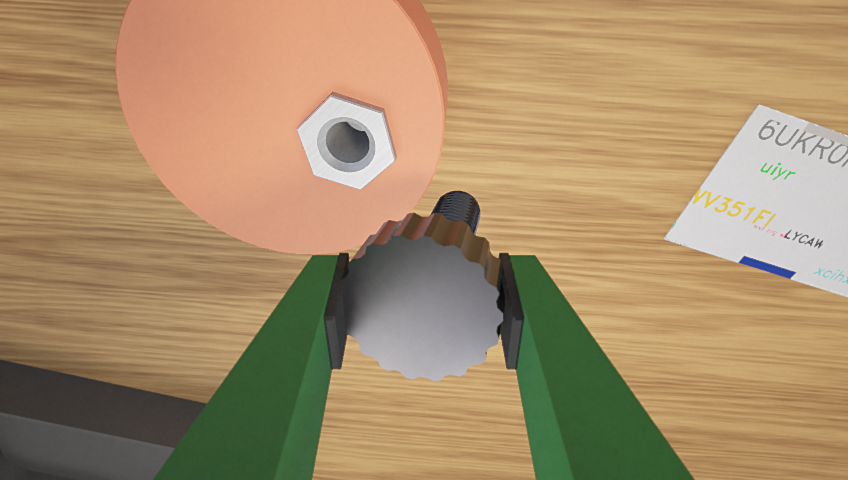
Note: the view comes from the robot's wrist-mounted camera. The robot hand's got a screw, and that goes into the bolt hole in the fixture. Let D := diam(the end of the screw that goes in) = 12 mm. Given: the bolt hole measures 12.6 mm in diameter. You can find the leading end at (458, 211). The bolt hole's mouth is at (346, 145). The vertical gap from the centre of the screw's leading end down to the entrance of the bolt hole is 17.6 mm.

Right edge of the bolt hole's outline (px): (368, 151)
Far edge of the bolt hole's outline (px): (342, 165)
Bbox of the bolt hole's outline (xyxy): [324, 124, 368, 166]
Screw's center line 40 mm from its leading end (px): (427, 287)
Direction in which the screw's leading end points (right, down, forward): [0.20, -0.39, 0.90]
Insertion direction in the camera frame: [0.07, -0.54, 0.84]
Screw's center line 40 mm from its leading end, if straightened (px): (455, 317)
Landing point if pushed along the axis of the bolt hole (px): (459, 180)

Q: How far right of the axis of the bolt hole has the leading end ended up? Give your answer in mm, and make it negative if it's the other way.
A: 33

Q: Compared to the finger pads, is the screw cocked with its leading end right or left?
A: Right

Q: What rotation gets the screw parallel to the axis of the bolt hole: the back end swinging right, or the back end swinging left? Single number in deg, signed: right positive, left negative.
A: 10

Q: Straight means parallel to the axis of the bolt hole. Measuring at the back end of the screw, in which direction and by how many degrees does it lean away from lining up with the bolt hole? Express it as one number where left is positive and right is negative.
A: +10°

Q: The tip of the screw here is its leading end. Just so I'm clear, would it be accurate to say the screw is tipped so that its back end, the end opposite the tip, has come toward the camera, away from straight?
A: Yes

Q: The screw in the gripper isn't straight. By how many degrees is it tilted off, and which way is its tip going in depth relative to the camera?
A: 7°, tip away from the camera

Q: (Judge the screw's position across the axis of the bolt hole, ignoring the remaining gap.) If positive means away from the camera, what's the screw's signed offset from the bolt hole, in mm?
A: +2 mm

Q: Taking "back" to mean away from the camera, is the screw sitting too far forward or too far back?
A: too far back
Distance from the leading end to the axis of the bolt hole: 33 mm
